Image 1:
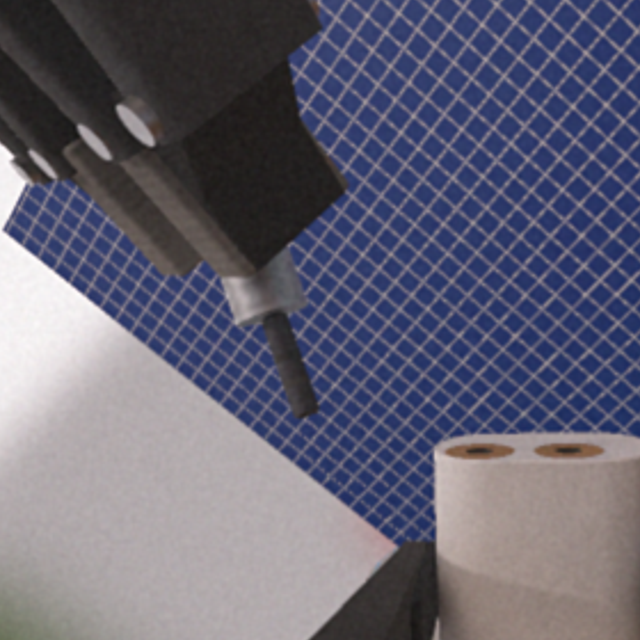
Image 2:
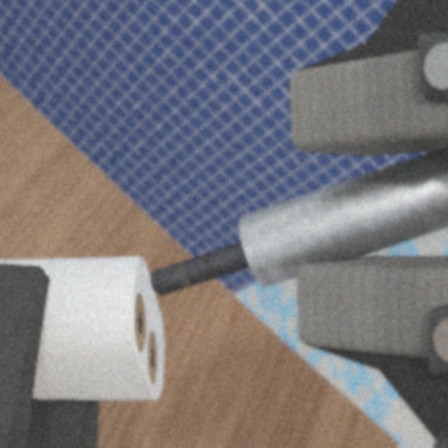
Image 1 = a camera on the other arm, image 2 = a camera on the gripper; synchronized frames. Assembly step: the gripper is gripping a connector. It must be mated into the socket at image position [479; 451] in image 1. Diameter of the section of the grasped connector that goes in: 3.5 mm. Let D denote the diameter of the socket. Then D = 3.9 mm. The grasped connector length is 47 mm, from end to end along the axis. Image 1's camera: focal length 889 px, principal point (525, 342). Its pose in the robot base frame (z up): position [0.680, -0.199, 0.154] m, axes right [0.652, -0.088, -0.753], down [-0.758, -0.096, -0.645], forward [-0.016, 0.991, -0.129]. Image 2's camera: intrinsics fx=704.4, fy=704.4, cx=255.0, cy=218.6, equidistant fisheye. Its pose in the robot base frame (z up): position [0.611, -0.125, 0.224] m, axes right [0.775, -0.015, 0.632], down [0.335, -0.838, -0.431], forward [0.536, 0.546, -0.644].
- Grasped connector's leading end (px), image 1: (308, 416)
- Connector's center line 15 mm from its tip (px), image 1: (270, 307)
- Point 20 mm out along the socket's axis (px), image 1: (477, 306)
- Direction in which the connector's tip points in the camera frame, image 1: [0.33, 0.94, -0.01]
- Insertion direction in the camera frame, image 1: [0.01, 1.00, 0.10]
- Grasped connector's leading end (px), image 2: (154, 284)
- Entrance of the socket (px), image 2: (140, 322)
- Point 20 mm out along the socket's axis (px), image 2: (263, 319)
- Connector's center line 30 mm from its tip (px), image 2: (375, 211)
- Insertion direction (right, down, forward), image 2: [-1.00, 0.03, 0.03]
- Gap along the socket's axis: 6.4 mm
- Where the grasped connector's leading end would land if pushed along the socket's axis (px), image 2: (107, 285)
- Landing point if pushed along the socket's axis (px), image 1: (310, 464)
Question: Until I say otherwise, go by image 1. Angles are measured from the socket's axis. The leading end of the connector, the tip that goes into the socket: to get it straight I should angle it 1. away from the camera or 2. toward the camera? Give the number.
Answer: 1
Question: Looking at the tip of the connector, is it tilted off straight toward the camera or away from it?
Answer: Toward
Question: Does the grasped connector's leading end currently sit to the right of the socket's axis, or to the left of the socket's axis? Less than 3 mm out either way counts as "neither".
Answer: Left
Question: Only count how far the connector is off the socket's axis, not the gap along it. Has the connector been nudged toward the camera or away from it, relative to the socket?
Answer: Toward it
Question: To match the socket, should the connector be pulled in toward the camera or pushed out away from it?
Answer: Pushed out
